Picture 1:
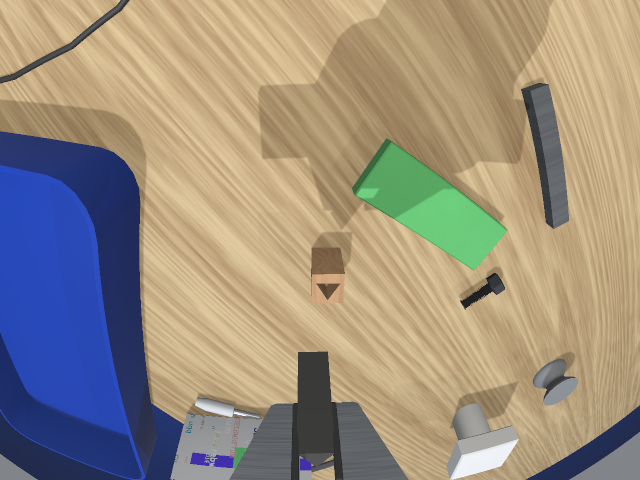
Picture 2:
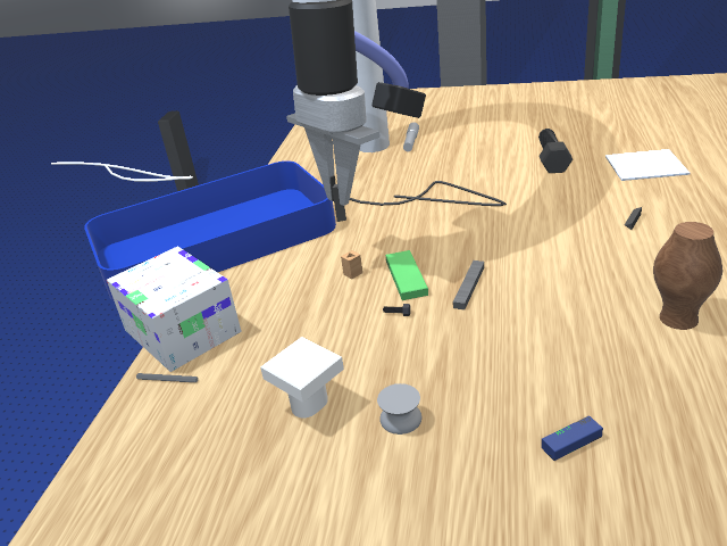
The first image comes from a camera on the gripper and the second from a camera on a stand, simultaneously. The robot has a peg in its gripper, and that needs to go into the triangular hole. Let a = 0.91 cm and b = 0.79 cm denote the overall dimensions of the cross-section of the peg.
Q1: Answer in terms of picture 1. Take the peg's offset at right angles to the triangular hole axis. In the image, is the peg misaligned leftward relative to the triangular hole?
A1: Yes
